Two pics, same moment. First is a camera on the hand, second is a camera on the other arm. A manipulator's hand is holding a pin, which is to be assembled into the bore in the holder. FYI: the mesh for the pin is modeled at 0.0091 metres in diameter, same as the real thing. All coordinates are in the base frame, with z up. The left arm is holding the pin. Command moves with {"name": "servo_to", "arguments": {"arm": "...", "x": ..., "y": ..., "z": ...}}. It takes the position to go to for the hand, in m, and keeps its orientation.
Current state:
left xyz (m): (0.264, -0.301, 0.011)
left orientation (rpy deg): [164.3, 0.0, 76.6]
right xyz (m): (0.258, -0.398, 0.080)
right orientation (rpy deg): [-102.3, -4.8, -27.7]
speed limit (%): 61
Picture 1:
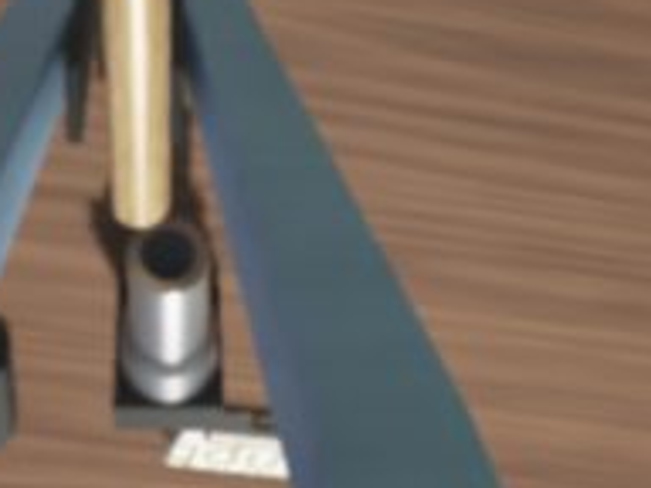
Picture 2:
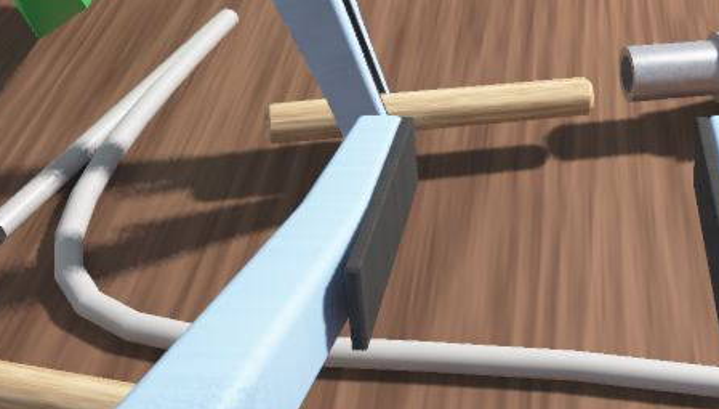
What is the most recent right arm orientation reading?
[-102.3, -4.8, -27.7]
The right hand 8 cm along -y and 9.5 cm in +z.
{"name": "servo_to", "arguments": {"arm": "right", "x": 0.258, "y": -0.478, "z": 0.175}}
